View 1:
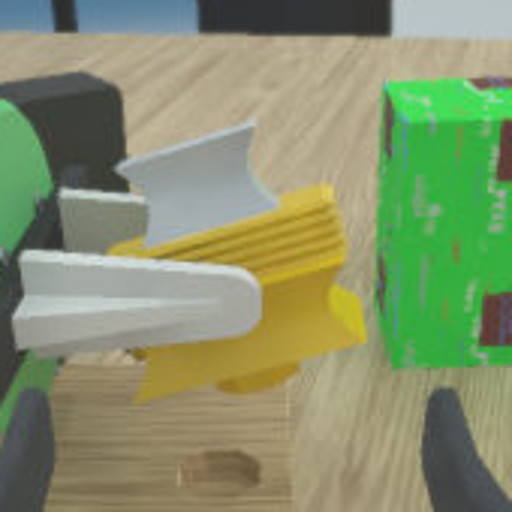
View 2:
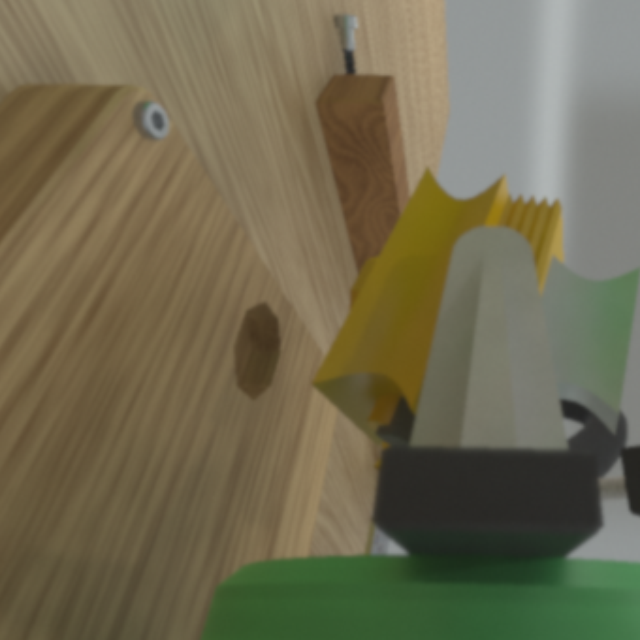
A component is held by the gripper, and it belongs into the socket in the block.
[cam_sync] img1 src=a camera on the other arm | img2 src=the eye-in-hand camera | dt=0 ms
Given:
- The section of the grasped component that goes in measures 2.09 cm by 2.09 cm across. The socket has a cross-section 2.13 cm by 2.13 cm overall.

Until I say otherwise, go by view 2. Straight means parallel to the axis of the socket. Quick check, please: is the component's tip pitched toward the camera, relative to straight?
No
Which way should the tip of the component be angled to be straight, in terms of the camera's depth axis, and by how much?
Toward the camera, 15°
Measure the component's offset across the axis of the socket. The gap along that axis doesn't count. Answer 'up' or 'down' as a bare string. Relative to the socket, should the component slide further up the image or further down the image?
down
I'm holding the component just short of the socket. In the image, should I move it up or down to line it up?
down
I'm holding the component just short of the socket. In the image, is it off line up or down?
up
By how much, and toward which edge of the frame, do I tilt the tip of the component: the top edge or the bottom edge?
9° toward the bottom edge
